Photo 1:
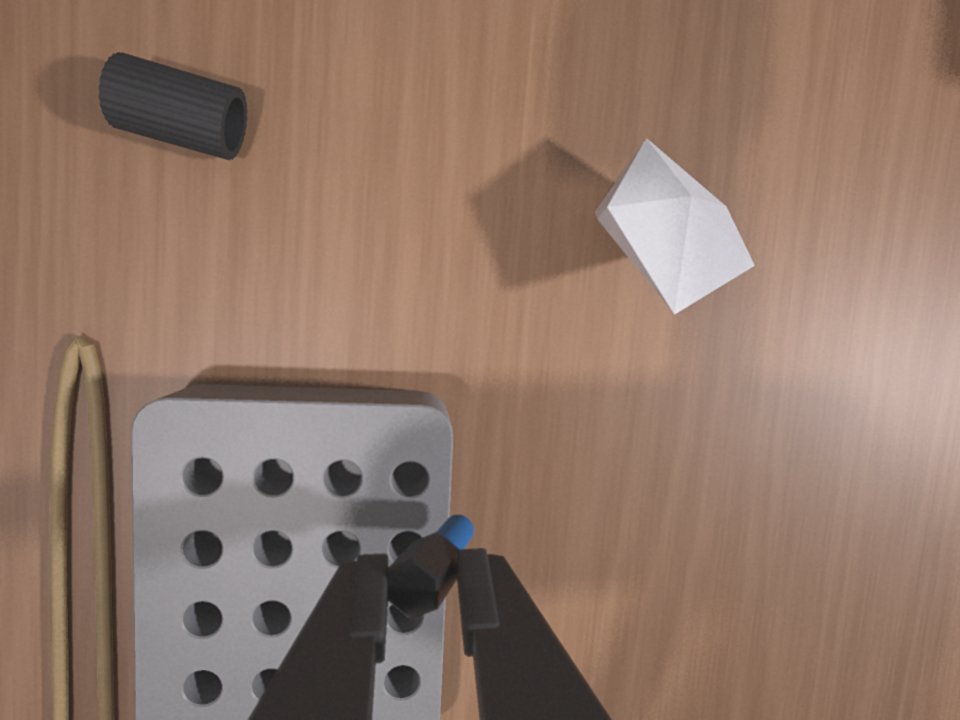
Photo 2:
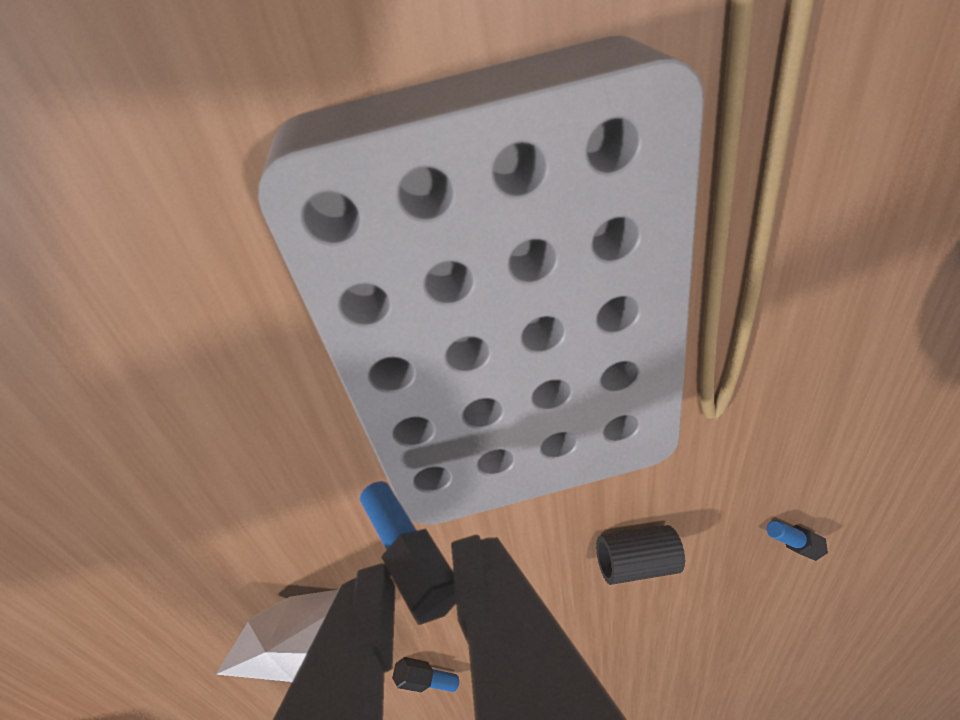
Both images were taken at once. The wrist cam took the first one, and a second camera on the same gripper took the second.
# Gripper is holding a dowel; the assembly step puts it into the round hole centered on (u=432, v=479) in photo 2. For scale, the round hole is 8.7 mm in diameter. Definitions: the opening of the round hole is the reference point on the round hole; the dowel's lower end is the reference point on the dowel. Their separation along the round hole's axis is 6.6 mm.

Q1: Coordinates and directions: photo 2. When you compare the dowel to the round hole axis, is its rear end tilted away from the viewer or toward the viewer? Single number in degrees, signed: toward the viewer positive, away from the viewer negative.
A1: 3
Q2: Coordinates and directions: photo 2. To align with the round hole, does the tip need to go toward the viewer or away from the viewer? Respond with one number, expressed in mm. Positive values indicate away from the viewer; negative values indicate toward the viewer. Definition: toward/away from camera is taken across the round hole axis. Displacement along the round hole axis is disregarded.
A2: 6.5
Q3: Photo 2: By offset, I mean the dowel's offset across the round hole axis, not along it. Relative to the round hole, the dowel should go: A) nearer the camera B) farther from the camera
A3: B
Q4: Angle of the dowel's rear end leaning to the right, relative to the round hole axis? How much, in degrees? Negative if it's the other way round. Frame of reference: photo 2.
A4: 21
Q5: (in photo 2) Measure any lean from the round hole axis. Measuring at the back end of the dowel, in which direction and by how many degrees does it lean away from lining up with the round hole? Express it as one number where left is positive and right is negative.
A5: -21°
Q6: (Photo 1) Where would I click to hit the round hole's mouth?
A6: (409, 479)
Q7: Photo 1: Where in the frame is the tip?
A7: (459, 528)
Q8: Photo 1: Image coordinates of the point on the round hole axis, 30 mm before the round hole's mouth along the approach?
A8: (407, 532)
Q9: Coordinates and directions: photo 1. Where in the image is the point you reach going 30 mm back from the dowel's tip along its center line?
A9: (411, 589)
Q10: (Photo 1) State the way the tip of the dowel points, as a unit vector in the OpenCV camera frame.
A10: [0.25, -0.07, 0.97]
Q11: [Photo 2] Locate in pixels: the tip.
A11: (374, 492)
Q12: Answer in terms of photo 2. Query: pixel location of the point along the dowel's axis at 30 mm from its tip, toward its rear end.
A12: (438, 603)
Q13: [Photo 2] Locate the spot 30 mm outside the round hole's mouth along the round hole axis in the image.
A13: (450, 600)
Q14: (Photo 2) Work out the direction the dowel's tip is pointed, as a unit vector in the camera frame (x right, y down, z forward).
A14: [-0.52, -0.50, 0.70]
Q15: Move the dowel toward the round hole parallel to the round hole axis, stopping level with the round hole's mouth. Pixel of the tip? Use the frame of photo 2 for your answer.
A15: (372, 468)
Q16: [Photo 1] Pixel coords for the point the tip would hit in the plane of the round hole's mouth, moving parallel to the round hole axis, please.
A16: (457, 517)
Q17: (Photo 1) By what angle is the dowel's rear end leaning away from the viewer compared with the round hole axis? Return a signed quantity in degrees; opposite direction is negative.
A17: -4
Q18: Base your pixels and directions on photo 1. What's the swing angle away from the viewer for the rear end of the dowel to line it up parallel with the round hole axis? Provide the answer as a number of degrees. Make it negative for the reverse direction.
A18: 4
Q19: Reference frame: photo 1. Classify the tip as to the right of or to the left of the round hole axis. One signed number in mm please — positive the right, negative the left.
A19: 10.4
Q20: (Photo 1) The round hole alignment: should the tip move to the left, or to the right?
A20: left
